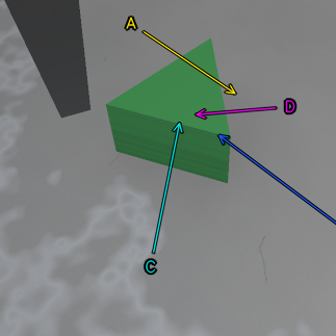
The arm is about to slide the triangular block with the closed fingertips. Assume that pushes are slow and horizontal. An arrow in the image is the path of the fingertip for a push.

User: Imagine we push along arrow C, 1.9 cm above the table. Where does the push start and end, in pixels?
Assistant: From [153, 252] to [179, 123]

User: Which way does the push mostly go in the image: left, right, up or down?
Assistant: up

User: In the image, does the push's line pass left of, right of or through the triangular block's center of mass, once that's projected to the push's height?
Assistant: Through it

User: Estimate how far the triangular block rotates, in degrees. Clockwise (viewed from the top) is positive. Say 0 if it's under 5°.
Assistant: 0
